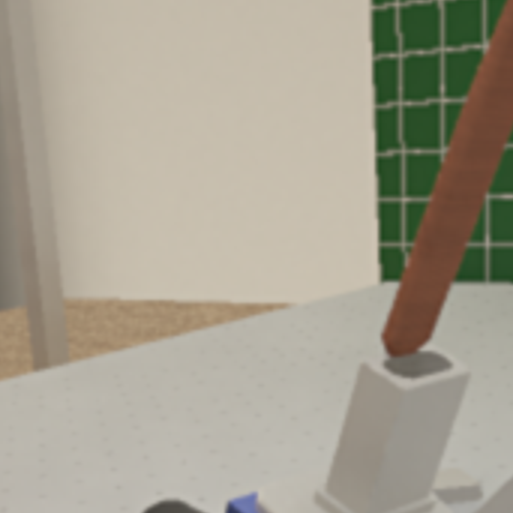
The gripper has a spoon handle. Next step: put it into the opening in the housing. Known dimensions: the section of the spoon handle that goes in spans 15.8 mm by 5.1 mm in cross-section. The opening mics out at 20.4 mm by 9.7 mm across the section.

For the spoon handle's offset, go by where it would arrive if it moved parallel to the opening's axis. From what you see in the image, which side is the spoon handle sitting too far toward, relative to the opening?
The left
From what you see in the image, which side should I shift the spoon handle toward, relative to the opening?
The right
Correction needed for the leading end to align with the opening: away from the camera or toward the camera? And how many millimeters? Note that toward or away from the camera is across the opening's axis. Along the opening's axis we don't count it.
2.5 mm toward
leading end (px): (400, 352)
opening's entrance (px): (418, 364)
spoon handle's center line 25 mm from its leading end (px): (437, 253)
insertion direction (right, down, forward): [-0.21, 0.81, 0.54]
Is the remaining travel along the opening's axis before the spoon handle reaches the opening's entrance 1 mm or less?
yes
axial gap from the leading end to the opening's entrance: 0.4 mm
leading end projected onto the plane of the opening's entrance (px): (400, 354)
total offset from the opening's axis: 5.3 mm
